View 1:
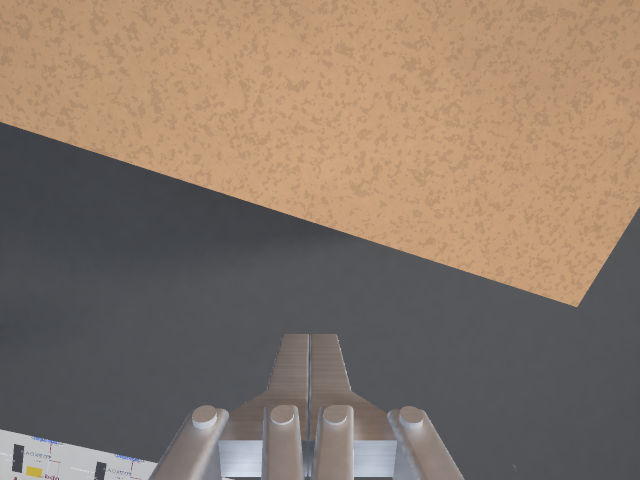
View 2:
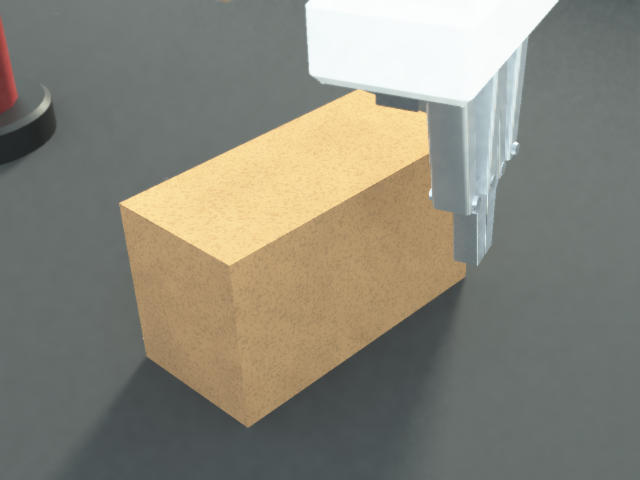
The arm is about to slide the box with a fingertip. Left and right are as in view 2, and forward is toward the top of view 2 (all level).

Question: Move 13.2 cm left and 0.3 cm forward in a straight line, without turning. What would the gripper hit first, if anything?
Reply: The box
